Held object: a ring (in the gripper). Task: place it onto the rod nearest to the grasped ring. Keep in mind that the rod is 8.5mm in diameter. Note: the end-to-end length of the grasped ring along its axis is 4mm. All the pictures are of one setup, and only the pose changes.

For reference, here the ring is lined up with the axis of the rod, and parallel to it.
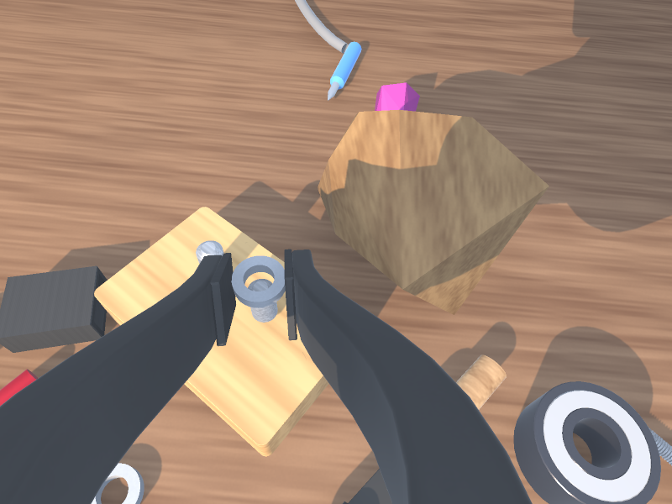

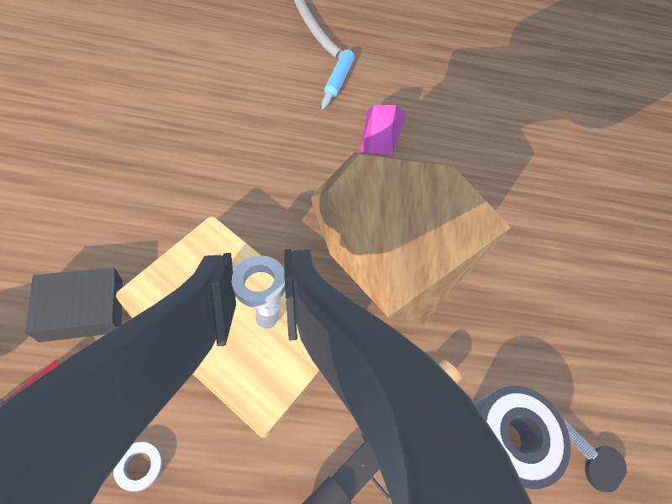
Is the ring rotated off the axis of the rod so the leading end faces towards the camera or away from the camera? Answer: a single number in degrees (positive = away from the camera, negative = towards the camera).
-6.0

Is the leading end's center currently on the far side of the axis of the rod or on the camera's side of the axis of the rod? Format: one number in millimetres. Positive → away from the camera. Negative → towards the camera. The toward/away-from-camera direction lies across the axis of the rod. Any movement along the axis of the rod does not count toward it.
-5.2

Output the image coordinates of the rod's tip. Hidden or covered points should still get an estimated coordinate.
(267, 303)

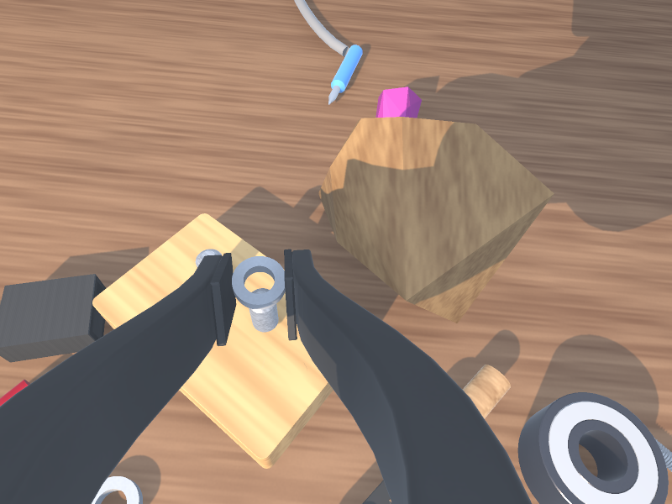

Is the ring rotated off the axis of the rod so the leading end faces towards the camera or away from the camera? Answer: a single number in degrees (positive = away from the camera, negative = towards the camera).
5.7

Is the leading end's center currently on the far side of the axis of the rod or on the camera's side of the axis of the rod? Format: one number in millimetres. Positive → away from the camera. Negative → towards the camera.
3.5

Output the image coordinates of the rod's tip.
(261, 297)

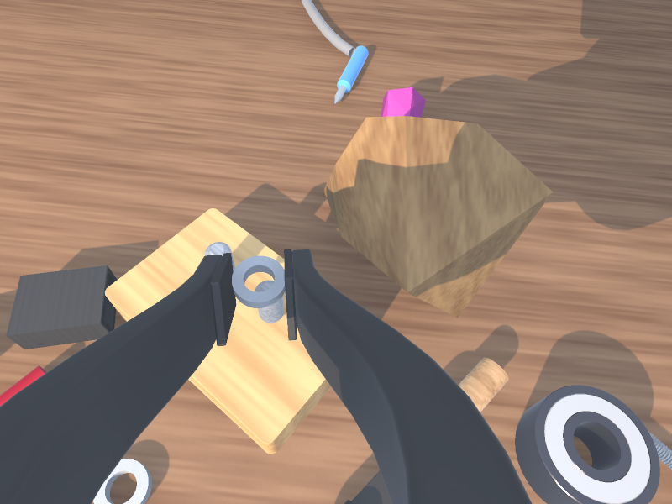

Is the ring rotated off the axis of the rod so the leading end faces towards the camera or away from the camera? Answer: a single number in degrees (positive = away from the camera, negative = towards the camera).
1.6

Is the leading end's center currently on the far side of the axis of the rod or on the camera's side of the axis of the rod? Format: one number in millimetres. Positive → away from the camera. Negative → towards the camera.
-0.6

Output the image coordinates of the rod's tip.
(267, 288)

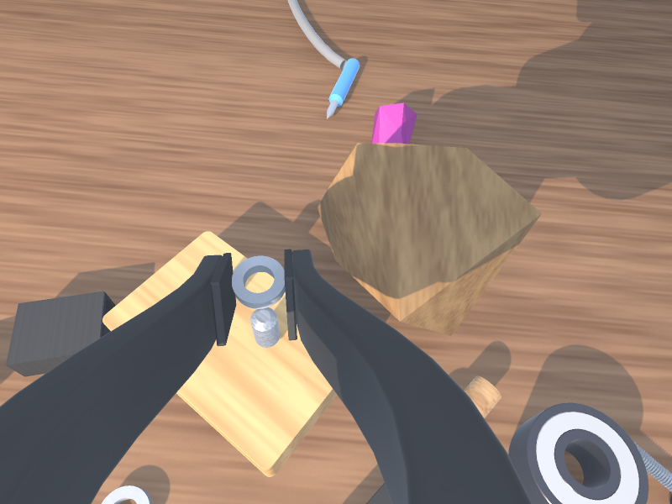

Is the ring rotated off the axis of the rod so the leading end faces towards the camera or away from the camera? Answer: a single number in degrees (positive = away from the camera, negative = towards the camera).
2.1

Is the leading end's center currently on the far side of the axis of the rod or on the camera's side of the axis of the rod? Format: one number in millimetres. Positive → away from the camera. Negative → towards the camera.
4.9

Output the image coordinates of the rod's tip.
(263, 316)

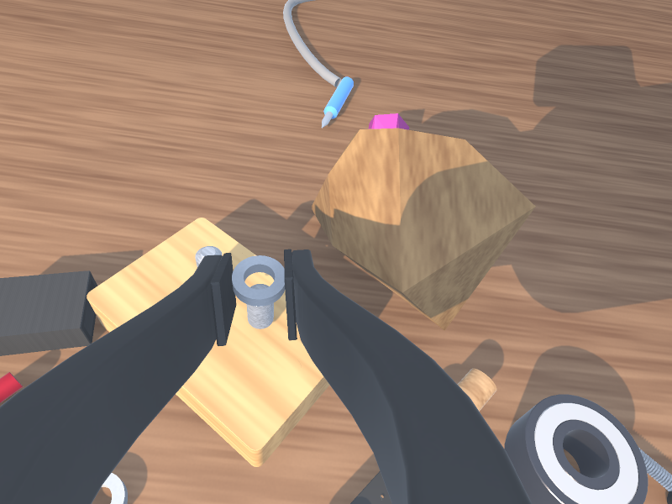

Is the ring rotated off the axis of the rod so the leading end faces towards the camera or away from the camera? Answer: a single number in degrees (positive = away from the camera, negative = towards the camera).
0.6

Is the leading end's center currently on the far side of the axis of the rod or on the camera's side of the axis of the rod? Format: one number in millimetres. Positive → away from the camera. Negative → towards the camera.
0.0

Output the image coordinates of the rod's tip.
(259, 291)
